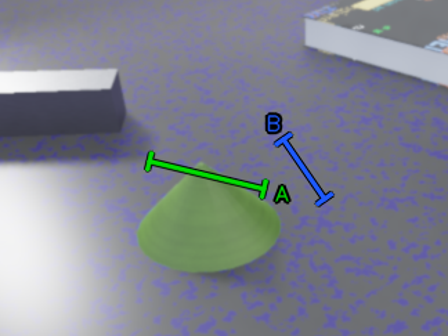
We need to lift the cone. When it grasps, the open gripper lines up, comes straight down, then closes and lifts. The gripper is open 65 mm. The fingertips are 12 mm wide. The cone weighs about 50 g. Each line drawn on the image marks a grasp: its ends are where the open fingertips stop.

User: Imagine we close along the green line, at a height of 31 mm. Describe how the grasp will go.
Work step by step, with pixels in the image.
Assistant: Open fingertips: (149, 161) and (263, 189)
Way in: clear.
The fingers overlap it by 6 mm from their tips.
They meet a corner or a slope.
That's too steep for friction to hold.
Answer: It slips out of the fingers as they lift.
